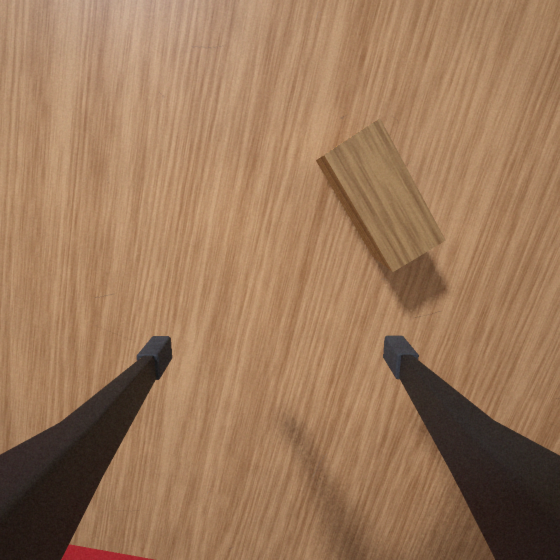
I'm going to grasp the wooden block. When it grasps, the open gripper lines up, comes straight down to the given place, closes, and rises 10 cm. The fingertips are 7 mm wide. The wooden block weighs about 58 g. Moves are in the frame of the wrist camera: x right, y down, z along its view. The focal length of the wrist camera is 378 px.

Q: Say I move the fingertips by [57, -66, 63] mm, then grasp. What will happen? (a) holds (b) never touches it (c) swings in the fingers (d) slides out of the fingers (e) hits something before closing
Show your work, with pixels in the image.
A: Open fingertips: [306, 208] and [454, 208]
Their height above the table: 25 mm
Way in: clear.
The fingers overlap it by 19 mm from their tips.
Width at the pads: 41 mm
Once gripped, the pads press on it about 20° from head-on.
Weight: about 58 g
Center of mass: [375, 197], 7 mm horizontally from the middle of where it's gripped
The pads can hold that.
Answer: a
